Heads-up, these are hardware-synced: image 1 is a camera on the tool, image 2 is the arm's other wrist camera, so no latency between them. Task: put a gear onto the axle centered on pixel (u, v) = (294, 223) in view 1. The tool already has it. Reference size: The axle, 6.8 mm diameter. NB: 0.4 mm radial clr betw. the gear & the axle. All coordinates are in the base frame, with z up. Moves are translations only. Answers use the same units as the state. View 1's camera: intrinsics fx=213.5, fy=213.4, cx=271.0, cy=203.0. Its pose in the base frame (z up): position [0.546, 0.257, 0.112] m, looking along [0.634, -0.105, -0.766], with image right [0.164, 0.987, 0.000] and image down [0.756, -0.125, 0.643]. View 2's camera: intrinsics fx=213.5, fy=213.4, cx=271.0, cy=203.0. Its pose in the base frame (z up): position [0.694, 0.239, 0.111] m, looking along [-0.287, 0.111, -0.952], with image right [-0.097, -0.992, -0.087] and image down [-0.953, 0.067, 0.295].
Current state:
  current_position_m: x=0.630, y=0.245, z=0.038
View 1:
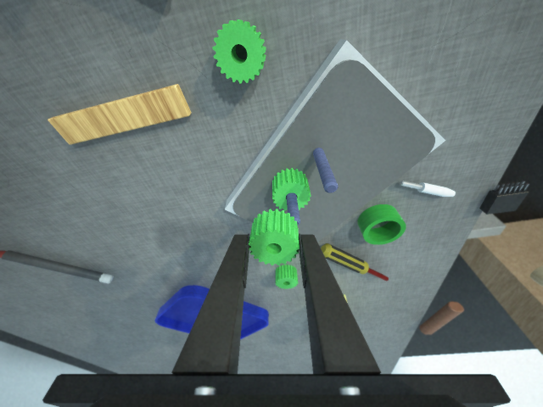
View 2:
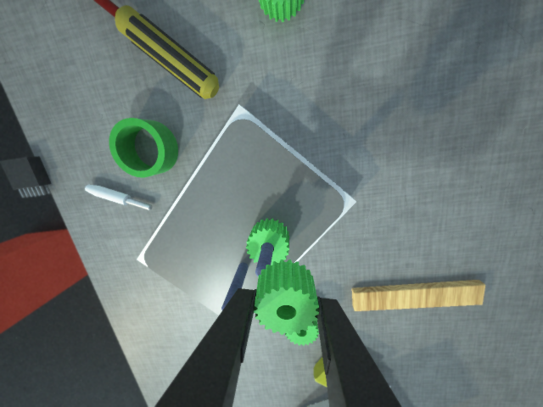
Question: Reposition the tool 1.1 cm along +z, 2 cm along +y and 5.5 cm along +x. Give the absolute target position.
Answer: x=0.685, y=0.265, z=0.049

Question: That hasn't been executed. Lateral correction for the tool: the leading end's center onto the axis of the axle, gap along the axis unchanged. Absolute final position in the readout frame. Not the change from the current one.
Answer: x=0.632, y=0.256, z=0.038
